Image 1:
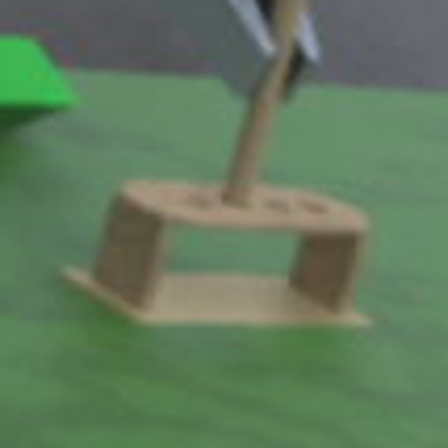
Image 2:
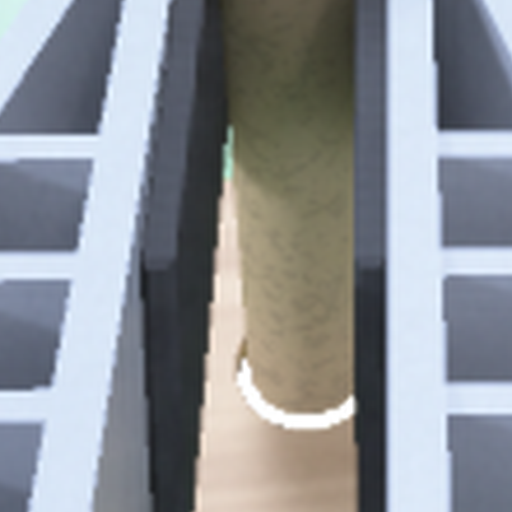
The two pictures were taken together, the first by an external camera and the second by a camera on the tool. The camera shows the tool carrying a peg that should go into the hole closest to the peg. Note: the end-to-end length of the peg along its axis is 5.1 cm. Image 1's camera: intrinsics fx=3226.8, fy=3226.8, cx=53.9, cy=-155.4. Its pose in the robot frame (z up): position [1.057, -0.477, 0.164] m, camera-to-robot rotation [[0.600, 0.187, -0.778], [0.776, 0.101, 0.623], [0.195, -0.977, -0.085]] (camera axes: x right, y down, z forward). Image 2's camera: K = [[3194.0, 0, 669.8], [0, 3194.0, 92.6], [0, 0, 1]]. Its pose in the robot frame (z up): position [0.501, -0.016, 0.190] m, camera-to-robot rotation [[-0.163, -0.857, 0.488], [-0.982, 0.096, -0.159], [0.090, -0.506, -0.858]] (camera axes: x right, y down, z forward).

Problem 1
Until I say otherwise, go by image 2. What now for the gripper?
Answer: It's lined up and straight, so slide it straight in.
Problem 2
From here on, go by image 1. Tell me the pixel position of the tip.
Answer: x=235, y=202
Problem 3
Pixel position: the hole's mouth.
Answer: x=235, y=203
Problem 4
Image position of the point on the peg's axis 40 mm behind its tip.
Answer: x=285, y=19
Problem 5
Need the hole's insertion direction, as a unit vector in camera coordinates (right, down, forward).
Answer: [-0.25, 0.96, 0.15]
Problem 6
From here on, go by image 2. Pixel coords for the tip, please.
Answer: x=307, y=365
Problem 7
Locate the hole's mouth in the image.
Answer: x=307, y=365
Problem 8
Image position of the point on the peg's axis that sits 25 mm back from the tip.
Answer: x=293, y=79
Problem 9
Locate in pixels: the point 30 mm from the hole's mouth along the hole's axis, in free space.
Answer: x=295, y=12
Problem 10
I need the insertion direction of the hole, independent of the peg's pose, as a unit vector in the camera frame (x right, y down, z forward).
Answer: [-0.08, 0.58, 0.81]
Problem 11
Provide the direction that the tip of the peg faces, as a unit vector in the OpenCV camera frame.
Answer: [-0.07, 0.58, 0.81]
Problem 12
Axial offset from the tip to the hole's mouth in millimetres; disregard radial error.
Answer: 0.2 mm
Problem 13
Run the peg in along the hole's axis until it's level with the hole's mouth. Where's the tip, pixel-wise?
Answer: x=307, y=367
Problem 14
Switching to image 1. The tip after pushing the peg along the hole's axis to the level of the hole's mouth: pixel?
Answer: x=235, y=203
